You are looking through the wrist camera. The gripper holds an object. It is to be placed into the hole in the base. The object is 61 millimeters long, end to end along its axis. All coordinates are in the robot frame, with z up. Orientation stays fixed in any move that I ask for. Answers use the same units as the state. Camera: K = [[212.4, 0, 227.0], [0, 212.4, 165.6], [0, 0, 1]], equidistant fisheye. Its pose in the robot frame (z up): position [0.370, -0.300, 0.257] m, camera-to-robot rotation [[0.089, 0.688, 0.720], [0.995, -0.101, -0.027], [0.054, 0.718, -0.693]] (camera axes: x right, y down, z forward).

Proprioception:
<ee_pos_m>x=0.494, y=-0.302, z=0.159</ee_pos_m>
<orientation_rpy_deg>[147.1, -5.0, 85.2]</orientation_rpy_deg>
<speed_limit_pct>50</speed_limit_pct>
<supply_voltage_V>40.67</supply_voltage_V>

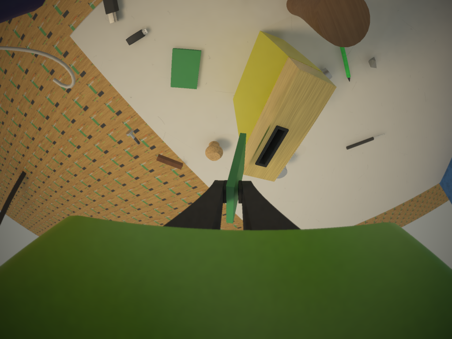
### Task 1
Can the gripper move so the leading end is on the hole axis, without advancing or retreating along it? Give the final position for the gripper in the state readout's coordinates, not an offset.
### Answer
x=0.494, y=-0.276, z=0.161
